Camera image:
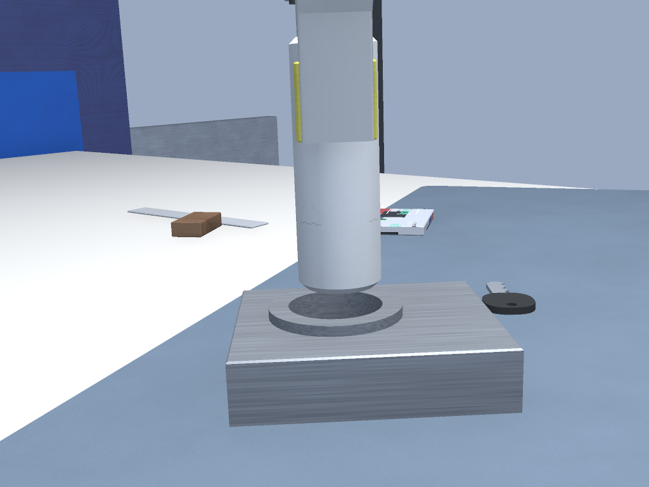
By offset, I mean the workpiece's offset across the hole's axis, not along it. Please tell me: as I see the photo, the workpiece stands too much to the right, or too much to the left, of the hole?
Too much to the right
